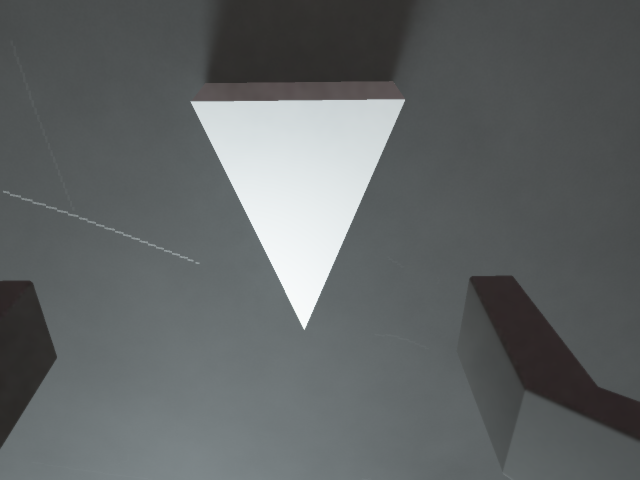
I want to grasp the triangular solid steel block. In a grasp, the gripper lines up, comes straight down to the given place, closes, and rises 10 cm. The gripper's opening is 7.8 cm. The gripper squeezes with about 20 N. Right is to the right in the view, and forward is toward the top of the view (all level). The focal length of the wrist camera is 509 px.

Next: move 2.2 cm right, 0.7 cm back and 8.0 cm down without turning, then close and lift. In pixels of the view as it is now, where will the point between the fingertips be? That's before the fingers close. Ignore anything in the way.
(345, 184)

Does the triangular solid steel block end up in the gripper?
Yes.

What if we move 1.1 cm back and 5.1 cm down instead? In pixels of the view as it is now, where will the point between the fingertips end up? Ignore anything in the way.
(273, 240)

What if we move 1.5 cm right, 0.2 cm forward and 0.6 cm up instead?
(339, 328)

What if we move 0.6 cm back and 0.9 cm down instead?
(261, 315)

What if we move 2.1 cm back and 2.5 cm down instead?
(269, 325)
